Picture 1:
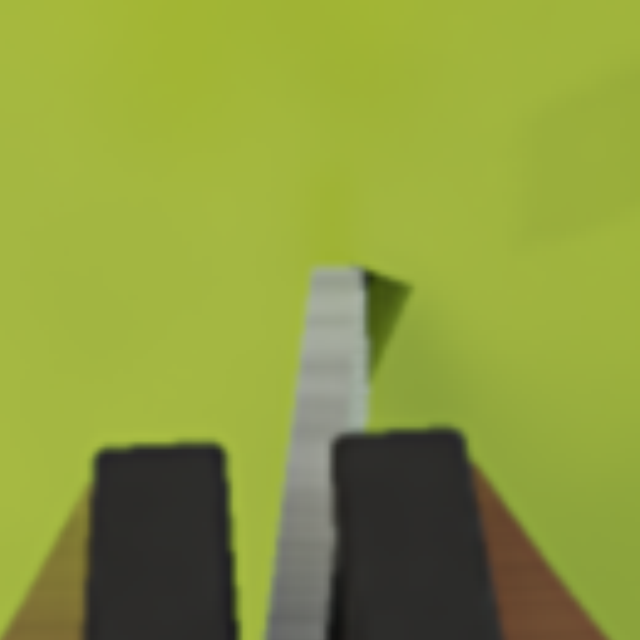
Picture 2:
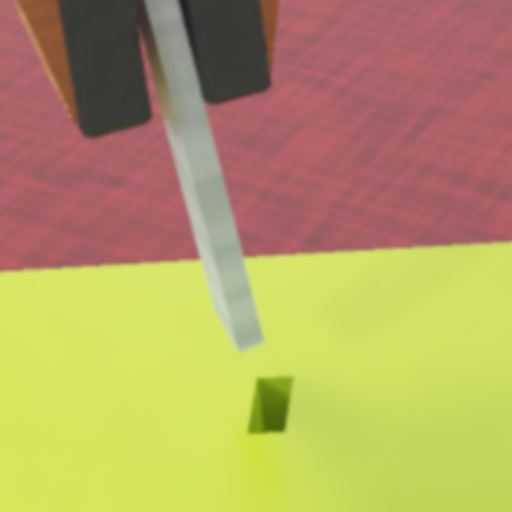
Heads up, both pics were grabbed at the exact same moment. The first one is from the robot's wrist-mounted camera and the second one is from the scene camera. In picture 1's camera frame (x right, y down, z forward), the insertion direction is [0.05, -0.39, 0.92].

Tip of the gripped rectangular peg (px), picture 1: (340,330)
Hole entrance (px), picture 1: (355,338)
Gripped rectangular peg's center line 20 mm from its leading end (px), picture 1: (319,519)
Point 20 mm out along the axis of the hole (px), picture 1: (373,508)
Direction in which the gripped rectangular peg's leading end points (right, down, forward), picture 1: [0.14, -0.41, 0.90]
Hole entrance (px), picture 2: (270,404)
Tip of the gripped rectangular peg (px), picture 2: (239,326)
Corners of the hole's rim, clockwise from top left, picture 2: (256,377), (294,375), (285,432), (246,434)
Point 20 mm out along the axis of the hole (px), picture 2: (243,222)
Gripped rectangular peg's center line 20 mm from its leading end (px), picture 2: (193,150)
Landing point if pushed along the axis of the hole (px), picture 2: (248,385)
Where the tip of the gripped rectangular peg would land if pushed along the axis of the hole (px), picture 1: (335,278)

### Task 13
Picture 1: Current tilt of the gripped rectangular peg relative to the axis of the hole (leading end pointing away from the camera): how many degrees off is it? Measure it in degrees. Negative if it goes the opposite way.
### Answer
-1

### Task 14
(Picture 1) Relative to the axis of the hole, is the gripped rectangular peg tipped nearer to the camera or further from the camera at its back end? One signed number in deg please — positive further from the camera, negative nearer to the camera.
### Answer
1

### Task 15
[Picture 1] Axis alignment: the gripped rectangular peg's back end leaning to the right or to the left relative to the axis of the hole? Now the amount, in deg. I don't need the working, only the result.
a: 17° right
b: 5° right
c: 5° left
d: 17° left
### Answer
c

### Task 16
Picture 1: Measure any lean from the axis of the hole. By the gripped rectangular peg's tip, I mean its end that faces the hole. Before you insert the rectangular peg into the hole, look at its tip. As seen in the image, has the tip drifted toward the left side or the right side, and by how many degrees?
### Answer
The right side, 5 degrees

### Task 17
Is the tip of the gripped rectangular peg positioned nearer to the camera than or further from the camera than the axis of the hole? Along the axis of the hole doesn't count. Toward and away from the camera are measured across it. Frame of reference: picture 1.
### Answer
Nearer

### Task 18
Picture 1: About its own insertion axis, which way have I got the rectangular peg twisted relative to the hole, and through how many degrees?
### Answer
Counterclockwise, through 25 degrees.

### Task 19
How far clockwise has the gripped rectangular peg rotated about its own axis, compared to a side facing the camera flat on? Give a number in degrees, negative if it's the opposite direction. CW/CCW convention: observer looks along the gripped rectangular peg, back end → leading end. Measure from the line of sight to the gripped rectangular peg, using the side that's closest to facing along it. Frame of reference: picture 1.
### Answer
-8
